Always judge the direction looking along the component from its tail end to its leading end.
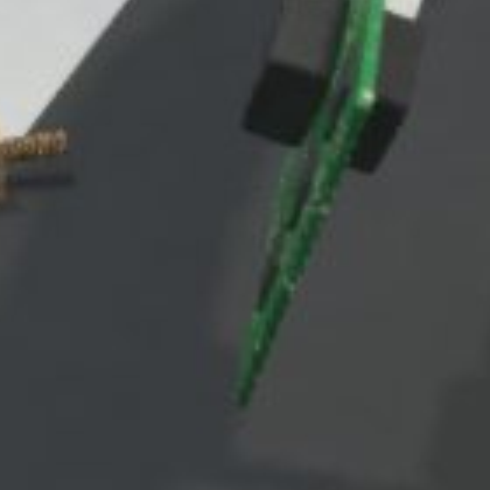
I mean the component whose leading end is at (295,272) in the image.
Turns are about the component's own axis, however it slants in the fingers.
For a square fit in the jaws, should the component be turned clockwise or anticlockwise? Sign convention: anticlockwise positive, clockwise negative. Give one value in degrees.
2
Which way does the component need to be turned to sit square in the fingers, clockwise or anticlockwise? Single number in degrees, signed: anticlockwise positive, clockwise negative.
2
